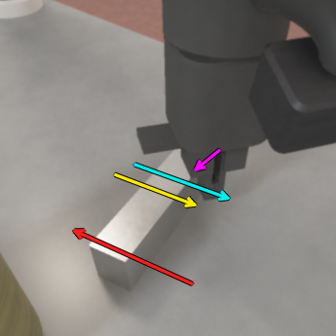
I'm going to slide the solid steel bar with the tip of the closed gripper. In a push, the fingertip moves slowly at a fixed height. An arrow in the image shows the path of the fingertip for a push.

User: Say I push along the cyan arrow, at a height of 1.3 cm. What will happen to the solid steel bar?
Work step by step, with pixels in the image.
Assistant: The push goes from (135, 164) to (228, 198).
In the image, it goes mostly right.
The center of mass is at (162, 204).
The push's line passes above the center of mass.
Pushing right, above the center of mass, turns it clockwise.
Answer: It slides, and turns clockwise by about 45° (seen from above).
